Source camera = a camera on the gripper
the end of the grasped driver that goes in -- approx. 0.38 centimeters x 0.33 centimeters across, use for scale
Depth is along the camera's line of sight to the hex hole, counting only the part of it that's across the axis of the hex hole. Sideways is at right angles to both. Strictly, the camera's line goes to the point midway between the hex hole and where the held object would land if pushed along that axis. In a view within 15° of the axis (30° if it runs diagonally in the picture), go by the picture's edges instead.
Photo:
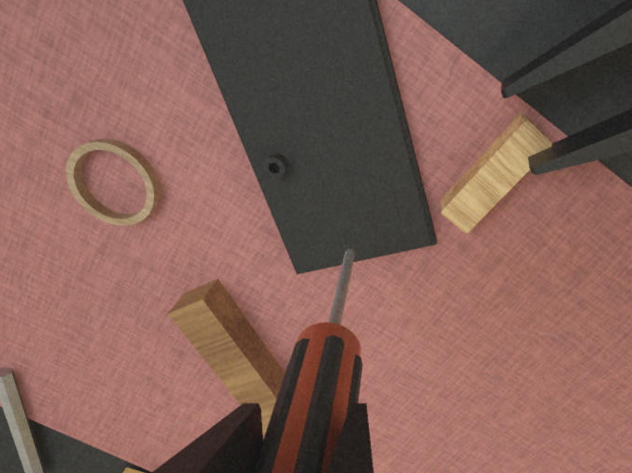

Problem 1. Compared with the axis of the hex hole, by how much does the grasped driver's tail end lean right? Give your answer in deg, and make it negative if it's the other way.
2

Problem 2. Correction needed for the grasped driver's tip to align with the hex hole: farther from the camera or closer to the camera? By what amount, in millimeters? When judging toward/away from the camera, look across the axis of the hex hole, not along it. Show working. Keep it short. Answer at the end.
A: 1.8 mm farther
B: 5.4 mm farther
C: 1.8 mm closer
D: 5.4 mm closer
Tip at (350, 252), hex hole at (274, 168)
Gap along the axis ≈ 19.8 mm
Pushed straight in, it lands at (357, 231)
Its miss has a component of 12.6 px farther from the camera
Scale that way ≈ 2.33 px/mm
Offset = 12.6 / 2.33 = 5.4 mm
Answer: D

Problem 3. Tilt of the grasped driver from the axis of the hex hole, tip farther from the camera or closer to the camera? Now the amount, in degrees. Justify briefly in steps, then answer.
Tip at (350, 252)
50 mm back along its center line: (334, 324)
If it were straight, that would be at (326, 326)
The difference has a component of 5.8 px closer to the camera
At about 2.84 px/mm, that's 5.8 / 2.84 = 2.0 mm
Its tail end leans asin(2.0 / 50) = 2° that way, so its tip points farther from the camera
Answer: Farther, 2°
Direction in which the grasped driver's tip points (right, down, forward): [-0.02, -0.51, 0.86]
